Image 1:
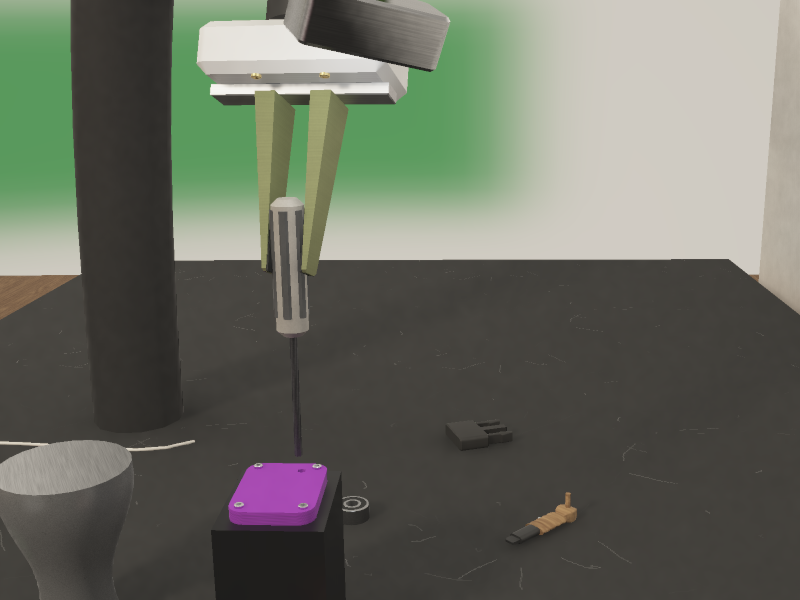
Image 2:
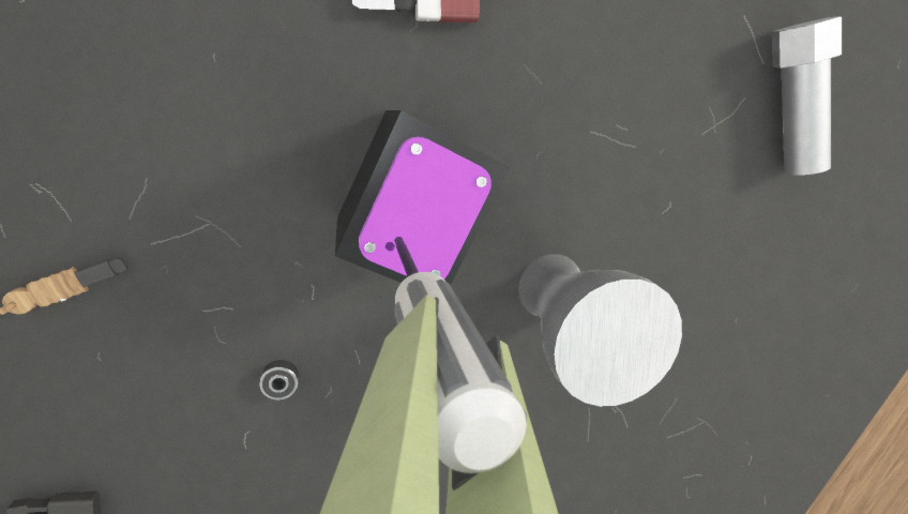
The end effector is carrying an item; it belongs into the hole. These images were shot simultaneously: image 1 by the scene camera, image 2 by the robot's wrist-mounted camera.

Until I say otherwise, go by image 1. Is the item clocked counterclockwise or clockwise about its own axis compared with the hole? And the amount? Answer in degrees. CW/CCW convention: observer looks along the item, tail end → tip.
Unclear from this view: somewhere between 30° clockwise and 2° clockwise. I'd look again from closer, or from another side.
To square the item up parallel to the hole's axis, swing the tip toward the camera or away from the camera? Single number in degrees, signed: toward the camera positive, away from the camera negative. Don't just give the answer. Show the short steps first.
Tip at [298, 455]
50 mm back along its center line: [294, 361]
If it were straight, that would be at [294, 361]
The difference has a component of 0.0 px toward the camera
At about 0.62 px/mm, that's 0.0 / 0.62 = 0.0 mm
Its tail end leans asin(0.0 / 50) = 0° that way
So: 0
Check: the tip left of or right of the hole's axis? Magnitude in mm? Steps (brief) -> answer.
Tip at [298, 455], hole at [301, 470]
Gap along the axis ≈ 11.0 mm
Pushed straight in, it lands at [299, 475]
Its miss has a component of 2.3 px left
Scale that way ≈ 1.97 px/mm
Offset = 2.3 / 1.97 = 1.2 mm
So: left, 1.2 mm
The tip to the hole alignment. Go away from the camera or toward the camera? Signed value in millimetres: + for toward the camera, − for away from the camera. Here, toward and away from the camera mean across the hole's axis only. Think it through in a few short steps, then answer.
Image 1: tip at [298, 455], hole at [301, 470]
Image 2: tip at [398, 240], hole at [389, 246]
Let g be the gap along the axis, d the offset away from image 1's camera, and s the offset to the right in image 1
s ≈ -1.2 mm
In image 1 it looks 7.6 mm out along the axis: 0.91 g + 0.41 d = 7.6
In image 2 it looks -1.2 mm out along the axis: 0.27 g + 0.81 d - 0.52 s = -1.2
Solving: g = 11.0 mm, d = -5.9 mm
So: -5.9
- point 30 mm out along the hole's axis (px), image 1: [299, 415]
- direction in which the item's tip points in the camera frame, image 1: [0.02, 0.97, 0.25]
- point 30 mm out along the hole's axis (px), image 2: [396, 267]
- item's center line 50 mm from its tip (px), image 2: [415, 280]
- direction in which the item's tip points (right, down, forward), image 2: [-0.21, -0.28, 0.94]
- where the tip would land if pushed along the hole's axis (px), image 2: [396, 234]
